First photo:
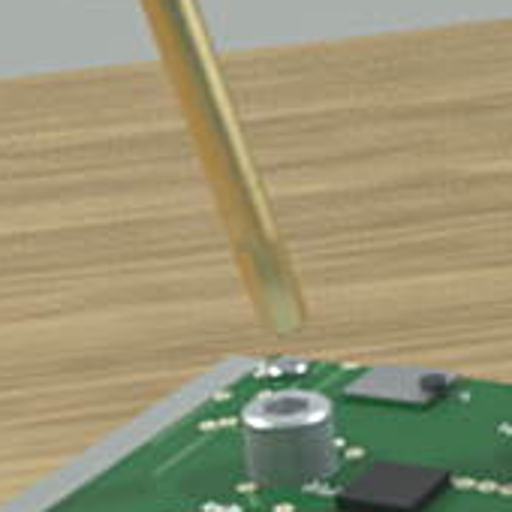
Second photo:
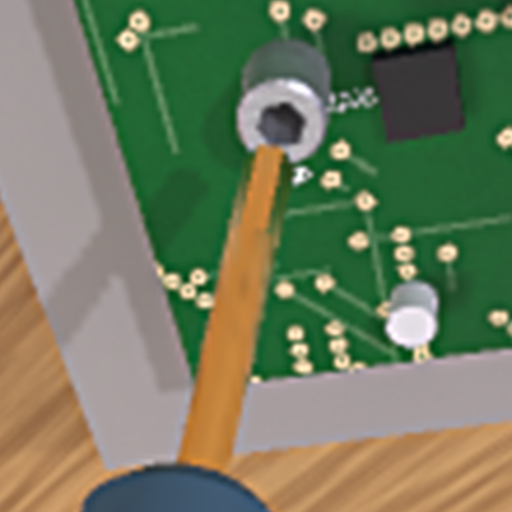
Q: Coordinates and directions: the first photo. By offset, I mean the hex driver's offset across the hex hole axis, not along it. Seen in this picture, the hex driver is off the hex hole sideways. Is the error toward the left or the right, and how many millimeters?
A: Toward the right, 1.0 mm

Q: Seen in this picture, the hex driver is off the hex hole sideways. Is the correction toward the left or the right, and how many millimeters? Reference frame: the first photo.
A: Toward the left, 1.0 mm

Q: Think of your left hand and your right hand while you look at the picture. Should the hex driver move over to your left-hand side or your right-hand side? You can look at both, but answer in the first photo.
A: It should move over to the left-hand side.

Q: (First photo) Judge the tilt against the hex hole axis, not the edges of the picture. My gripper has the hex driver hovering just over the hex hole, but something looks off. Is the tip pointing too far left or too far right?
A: Too far right.

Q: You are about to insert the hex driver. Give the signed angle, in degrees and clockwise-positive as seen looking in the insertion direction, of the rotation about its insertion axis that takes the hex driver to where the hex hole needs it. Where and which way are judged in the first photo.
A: -16.7°

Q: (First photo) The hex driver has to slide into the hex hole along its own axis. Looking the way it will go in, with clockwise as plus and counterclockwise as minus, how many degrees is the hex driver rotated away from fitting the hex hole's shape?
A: +16.7°

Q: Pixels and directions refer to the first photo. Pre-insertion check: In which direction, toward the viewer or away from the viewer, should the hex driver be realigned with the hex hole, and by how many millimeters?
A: Toward the viewer, 1.5 mm

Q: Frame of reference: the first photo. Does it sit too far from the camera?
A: Yes.

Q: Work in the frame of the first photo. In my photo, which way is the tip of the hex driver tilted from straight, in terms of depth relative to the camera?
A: Away from the camera

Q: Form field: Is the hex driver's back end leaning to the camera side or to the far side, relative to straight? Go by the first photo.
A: The back end leans 5.0° to the camera side.

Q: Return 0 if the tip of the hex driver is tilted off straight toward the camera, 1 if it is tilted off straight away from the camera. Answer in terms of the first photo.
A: 1
